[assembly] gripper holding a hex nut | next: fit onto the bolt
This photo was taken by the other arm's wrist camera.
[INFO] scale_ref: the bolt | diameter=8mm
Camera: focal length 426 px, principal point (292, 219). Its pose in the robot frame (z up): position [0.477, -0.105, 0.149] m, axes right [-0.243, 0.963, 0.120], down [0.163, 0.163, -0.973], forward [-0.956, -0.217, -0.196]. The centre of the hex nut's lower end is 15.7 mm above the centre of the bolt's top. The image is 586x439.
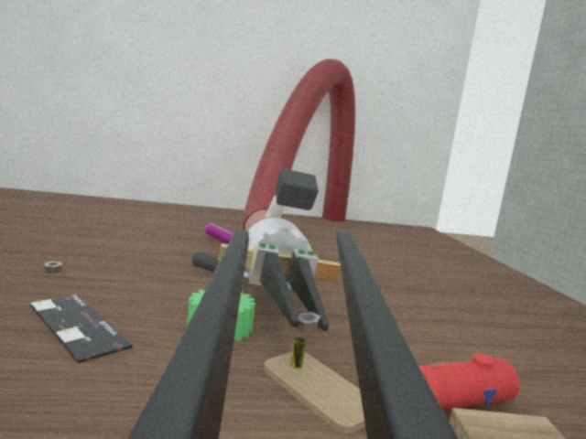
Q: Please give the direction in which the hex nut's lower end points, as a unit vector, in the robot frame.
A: [-0.06, 0.13, -0.99]

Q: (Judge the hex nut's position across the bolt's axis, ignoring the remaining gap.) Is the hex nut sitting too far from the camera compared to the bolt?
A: No

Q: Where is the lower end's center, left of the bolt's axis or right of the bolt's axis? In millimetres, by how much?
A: right, 4.3 mm

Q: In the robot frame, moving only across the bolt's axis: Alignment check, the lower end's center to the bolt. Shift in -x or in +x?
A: -x

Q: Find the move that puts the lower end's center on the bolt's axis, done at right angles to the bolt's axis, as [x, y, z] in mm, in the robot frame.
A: [-13.4, -6.5, 0.0]

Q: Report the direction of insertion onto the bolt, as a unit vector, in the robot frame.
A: [0.00, 0.00, -1.00]

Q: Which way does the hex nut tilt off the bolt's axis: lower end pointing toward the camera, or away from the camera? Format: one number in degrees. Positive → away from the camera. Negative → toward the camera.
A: 2.4

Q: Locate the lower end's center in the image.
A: (308, 328)

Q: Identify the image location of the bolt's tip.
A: (299, 340)

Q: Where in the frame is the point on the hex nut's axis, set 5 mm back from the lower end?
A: (308, 320)

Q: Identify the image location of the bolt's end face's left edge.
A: (293, 339)

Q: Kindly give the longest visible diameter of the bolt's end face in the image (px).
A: 12 px

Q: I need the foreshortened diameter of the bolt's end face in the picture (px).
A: 6 px

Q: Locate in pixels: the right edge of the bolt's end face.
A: (305, 341)

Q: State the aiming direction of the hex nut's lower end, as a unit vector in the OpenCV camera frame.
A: [0.02, 0.97, 0.23]

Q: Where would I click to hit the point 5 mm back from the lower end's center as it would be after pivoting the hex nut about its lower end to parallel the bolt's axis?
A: (309, 320)

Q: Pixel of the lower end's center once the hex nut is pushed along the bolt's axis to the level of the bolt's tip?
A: (305, 352)

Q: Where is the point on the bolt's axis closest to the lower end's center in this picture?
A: (302, 317)
